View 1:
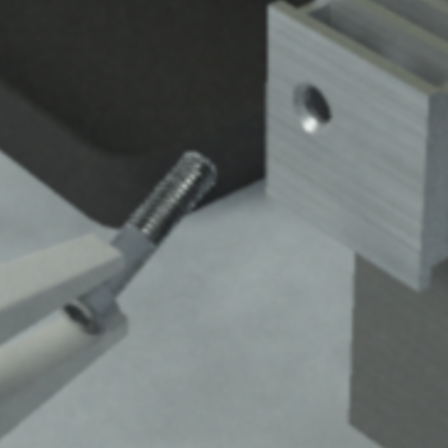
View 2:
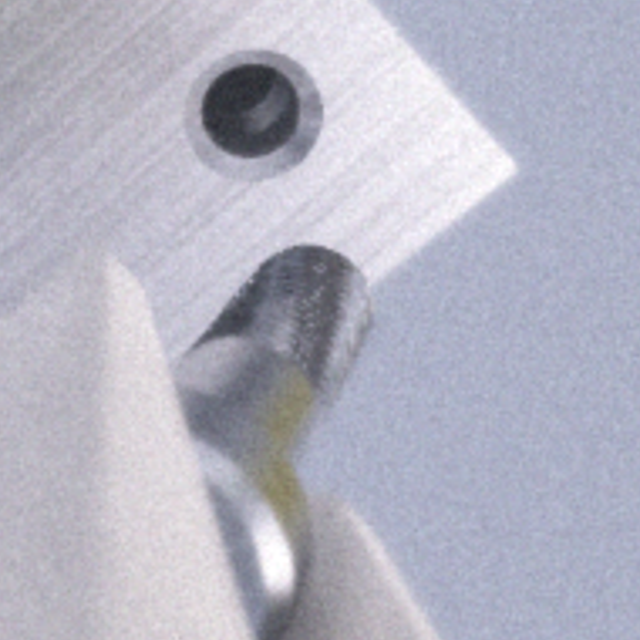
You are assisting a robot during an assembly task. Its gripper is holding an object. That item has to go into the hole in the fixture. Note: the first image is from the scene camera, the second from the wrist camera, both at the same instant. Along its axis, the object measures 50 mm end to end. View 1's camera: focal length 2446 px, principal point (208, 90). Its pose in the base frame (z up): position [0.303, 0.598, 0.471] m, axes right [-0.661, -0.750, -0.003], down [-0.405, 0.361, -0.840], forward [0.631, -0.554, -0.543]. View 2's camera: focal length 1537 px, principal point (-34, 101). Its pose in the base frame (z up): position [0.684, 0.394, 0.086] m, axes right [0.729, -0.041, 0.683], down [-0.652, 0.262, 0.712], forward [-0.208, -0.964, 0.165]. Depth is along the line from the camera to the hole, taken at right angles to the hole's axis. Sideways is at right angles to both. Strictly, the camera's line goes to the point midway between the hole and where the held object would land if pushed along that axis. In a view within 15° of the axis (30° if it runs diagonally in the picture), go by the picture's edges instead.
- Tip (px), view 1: (201, 166)
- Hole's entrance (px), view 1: (312, 108)
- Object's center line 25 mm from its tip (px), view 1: (140, 238)
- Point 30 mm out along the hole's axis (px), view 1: (222, 153)
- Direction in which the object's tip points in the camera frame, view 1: [0.58, -0.67, 0.47]
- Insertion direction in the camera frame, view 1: [0.75, -0.36, 0.55]
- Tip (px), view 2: (311, 302)
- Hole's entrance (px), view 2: (253, 116)
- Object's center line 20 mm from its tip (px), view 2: (258, 382)
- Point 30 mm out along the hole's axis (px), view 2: (302, 212)
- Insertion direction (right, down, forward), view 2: [0.04, -0.26, 0.96]
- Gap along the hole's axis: 40 mm
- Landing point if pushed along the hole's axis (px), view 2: (244, 153)
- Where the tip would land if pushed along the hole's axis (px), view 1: (321, 105)
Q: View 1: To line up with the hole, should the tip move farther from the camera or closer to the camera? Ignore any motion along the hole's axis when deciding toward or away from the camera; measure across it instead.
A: Farther
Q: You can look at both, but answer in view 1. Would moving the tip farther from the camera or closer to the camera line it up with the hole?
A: Farther
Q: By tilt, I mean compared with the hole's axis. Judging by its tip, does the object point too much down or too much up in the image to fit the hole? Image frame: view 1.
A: up
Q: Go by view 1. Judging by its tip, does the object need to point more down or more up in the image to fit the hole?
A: down
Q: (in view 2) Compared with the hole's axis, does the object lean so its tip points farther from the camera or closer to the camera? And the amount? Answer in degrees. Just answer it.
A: 14° farther
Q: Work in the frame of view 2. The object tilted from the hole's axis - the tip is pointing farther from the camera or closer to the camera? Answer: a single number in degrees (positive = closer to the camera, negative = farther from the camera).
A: -14
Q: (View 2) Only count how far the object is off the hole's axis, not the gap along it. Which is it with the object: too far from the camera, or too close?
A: Too far from the camera, 3 mm.
